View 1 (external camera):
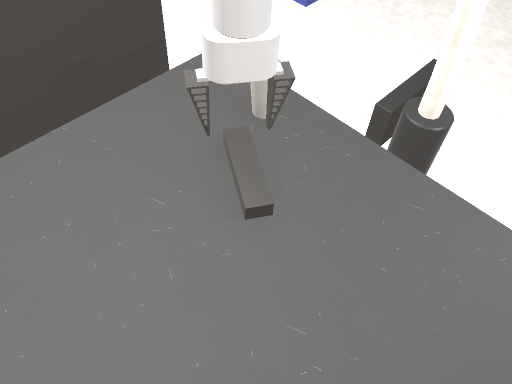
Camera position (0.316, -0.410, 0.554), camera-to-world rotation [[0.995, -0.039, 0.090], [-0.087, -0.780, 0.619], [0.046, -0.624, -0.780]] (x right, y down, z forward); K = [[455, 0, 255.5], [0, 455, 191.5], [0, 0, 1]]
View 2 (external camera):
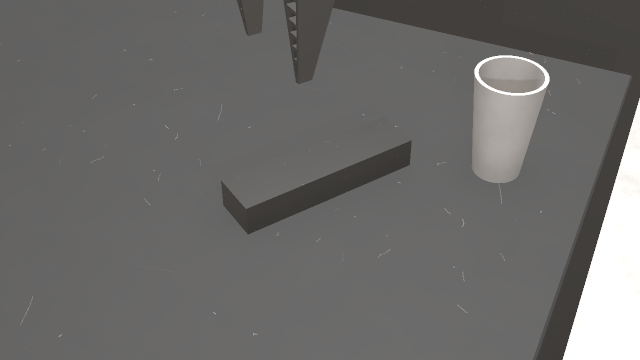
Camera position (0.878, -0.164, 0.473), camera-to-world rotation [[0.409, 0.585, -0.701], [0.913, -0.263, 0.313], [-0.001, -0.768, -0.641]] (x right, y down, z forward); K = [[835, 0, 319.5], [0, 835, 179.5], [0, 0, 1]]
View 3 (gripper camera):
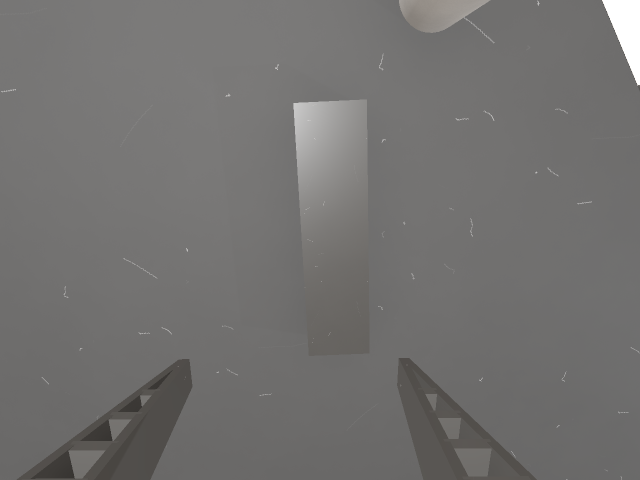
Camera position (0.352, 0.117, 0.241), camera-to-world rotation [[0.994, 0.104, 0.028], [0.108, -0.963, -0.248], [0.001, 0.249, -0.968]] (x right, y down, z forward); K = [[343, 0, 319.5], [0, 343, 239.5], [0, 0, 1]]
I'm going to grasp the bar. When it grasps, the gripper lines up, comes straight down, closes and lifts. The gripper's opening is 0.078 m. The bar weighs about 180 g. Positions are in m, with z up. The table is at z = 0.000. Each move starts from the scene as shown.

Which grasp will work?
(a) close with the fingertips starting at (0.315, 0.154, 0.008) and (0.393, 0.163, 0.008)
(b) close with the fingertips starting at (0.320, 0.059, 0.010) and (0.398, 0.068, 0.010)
(b)

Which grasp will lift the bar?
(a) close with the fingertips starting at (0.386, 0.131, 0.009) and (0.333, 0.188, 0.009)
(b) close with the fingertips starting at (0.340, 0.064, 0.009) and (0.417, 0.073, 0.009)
(b)

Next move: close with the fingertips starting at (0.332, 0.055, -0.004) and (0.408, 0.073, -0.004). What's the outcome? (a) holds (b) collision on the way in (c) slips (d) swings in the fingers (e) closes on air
b

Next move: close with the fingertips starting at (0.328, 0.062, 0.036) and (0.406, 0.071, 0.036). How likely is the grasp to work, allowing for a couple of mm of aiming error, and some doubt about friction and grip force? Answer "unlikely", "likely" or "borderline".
unlikely

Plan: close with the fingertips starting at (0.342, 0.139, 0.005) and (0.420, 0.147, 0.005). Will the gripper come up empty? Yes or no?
Yes
